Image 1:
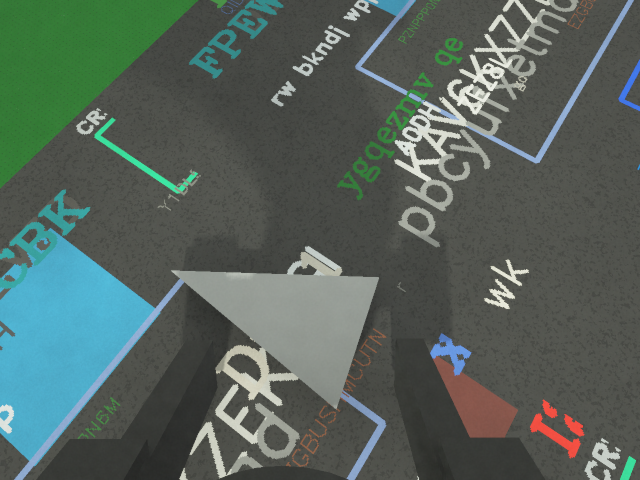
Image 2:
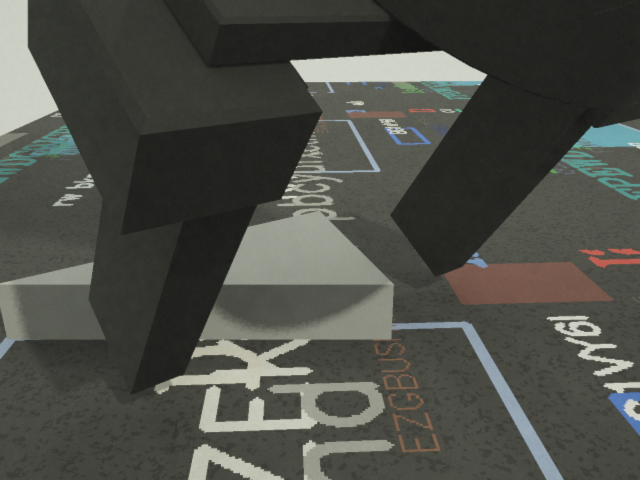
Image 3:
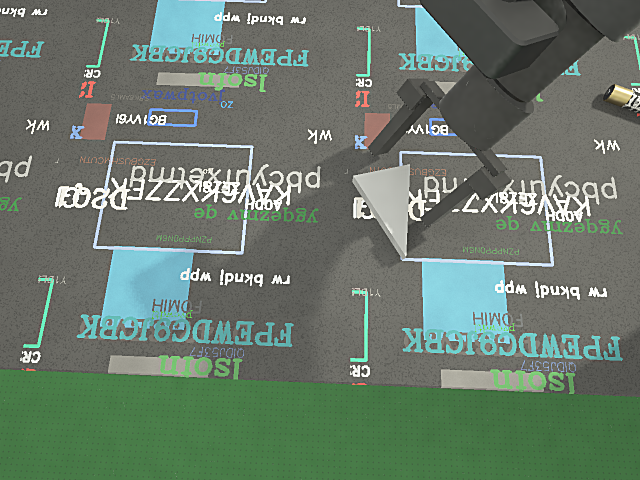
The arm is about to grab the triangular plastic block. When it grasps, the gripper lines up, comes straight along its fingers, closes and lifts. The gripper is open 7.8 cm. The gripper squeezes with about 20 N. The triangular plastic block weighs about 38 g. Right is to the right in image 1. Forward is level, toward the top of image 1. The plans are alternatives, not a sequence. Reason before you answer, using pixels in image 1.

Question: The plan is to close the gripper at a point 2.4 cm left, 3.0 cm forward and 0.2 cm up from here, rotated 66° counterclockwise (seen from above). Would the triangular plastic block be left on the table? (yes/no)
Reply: Open fingertips: [211, 375] and [289, 221]
Their height above the table: 1.4 cm
Way in: clear.
The fingers overlap it by 0.9 cm from their tips.
Width at the pads: 3.4 cm
Once gripped, the pads press on it about 20° from head-on.
Weight: about 38 g
Center of mass: [294, 318]
The pads can hold that.
Answer: no

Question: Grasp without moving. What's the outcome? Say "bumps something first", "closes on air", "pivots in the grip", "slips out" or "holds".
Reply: Open fingertips: [216, 362] and [394, 361]
Their height above the table: 1.2 cm
Way in: clear.
The fingers overlap it by 1.2 cm from their tips.
They meet a corner or a slope.
That's too steep for friction to hold.
Answer: slips out

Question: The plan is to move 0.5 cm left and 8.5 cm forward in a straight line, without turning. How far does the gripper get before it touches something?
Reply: Path of the gripper's tip: [304, 362] to [297, 188]
Height above the table: 1.2 cm to 1.2 cm
After 2.1 cm, a finger hits the triangular plastic block at [213, 305].
Answer: About 2.1 cm

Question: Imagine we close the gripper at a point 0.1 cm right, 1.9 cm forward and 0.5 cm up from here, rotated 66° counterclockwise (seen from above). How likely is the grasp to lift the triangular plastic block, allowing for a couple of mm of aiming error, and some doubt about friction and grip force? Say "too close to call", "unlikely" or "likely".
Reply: Open fingertips: [268, 404] and [341, 240]
Their height above the table: 1.7 cm
Way in: clear.
The fingers overlap it by 0.6 cm from their tips.
Width at the pads: 5.2 cm
Once gripped, the pads press on it about 20° from head-on.
Weight: about 38 g
Center of mass: [294, 318]
The pads can hold that.
Answer: likely

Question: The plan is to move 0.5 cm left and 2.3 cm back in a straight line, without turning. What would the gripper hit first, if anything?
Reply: Path of the gripper's tip: [304, 362] to [292, 419]
Height above the table: 1.2 cm to 1.2 cm
Nothing is in the way.
Answer: Nothing
